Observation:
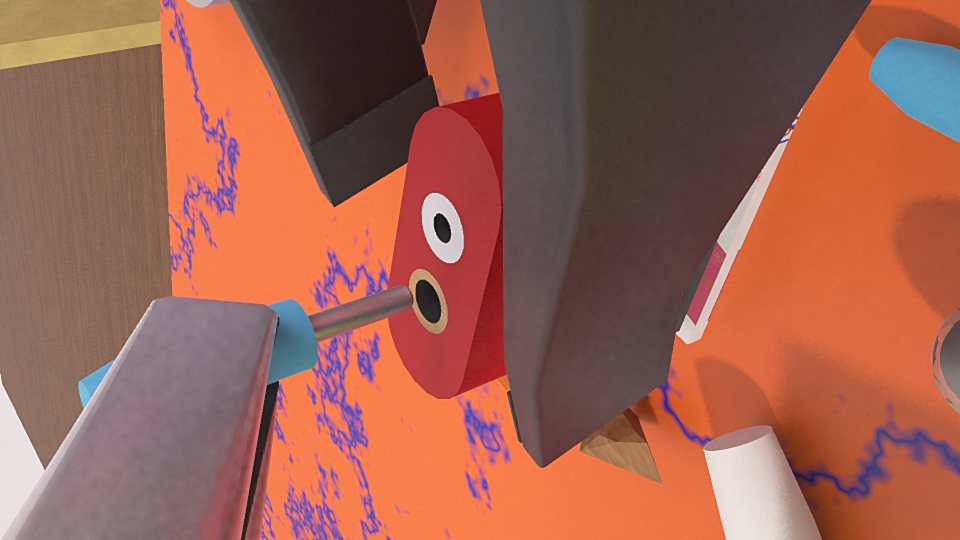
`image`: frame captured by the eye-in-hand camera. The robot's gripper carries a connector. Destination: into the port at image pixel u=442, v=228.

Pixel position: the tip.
(408, 296)
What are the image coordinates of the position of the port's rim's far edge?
(434, 231)
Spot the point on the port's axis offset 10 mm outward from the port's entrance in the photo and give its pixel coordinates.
(383, 246)
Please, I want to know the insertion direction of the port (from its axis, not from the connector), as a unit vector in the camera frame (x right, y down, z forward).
[0.80, -0.28, 0.53]
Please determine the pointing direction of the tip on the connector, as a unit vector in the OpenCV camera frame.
[0.80, -0.28, 0.53]
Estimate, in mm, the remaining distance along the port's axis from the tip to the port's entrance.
5 mm
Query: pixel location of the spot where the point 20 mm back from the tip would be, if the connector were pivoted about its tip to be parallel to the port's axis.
(286, 338)
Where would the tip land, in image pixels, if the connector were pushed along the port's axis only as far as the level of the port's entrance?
(436, 286)
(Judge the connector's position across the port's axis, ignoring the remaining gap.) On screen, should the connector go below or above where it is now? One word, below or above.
above
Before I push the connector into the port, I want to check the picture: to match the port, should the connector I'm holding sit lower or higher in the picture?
higher
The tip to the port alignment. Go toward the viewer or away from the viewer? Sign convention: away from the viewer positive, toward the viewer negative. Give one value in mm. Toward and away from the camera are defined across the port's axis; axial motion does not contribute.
-7
